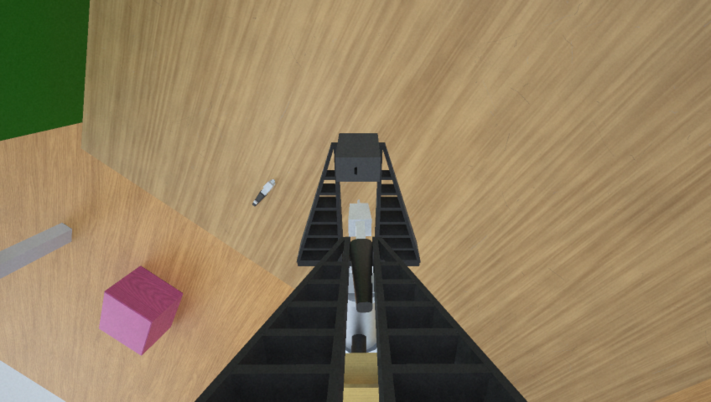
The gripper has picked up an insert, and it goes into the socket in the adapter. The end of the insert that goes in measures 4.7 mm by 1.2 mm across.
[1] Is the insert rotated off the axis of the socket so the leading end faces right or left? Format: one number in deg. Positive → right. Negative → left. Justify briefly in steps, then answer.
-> Leading end at (358, 202)
50 mm back along its center line: (362, 279)
If it were straight, that would be at (357, 271)
The difference has a component of 5.6 px right
At about 2.52 px/mm, that's 5.6 / 2.52 = 2.2 mm
Its rear end leans asin(2.2 / 50) = 3° that way, so its leading end points left
Final answer: -3

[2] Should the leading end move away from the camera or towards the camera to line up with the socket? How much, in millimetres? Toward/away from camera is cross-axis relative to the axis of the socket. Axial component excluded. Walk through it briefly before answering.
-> Leading end at (358, 202), socket at (355, 170)
Gap along the axis ≈ 29.8 mm
Pushed straight in, it lands at (358, 175)
Its miss has a component of 4.8 px away from the camera
Scale that way ≈ 1.49 px/mm
Offset = 4.8 / 1.49 = 3.2 mm
Final answer: Towards, 3.2 mm

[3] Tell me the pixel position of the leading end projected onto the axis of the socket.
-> (354, 197)
